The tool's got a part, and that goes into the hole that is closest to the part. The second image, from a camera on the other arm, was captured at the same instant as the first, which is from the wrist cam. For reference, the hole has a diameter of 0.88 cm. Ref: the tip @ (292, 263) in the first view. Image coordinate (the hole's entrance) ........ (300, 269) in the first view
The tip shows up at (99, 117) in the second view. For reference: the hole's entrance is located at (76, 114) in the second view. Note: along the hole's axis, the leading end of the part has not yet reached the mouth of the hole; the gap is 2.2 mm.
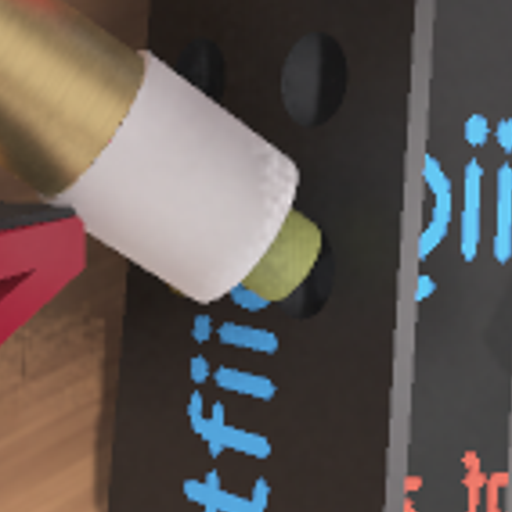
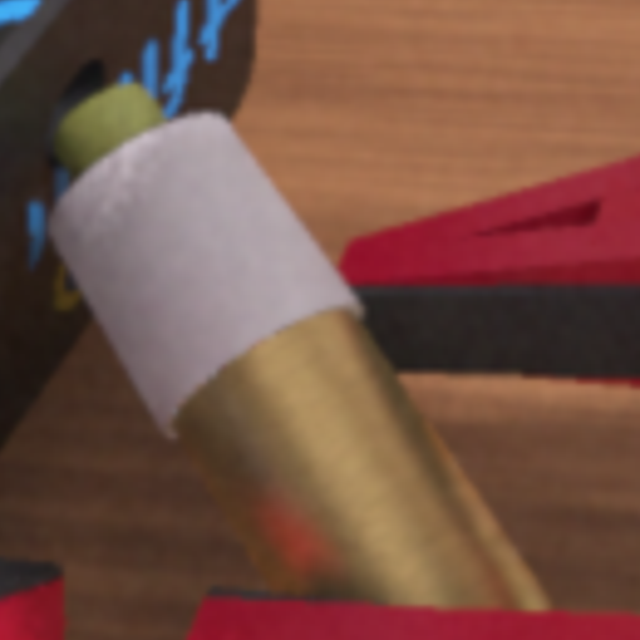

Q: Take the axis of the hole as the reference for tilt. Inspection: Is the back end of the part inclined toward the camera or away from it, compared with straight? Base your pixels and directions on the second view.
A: The back end is inclined 6° toward the camera.
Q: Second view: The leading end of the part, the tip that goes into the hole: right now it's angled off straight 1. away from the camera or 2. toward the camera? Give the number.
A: 1
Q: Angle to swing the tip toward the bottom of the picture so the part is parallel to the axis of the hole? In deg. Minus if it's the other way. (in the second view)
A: +32
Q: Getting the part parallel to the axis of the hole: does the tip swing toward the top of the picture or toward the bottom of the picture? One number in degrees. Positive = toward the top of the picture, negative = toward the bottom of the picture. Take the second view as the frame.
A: -32
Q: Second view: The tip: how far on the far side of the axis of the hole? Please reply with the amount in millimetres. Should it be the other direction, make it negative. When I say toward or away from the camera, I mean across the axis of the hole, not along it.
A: -1.4
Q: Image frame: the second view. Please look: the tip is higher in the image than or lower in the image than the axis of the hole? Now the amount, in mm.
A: 0.4 mm higher
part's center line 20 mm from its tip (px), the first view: (110, 137)
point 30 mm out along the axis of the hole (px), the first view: (10, 253)
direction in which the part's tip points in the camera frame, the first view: [0.80, 0.57, 0.17]
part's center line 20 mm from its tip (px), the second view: (248, 349)
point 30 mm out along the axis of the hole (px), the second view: (465, 275)
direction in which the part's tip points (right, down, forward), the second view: [-0.49, -0.77, 0.40]
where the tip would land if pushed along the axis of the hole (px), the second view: (72, 106)
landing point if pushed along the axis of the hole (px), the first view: (311, 264)
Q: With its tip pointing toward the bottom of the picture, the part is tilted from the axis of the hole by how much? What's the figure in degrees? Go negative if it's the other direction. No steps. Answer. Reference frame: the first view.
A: +29
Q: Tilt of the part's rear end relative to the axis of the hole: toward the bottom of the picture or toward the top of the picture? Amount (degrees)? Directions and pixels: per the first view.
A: 29 degrees up
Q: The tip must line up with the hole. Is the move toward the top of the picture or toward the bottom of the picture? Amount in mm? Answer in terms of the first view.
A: 0.4 mm down
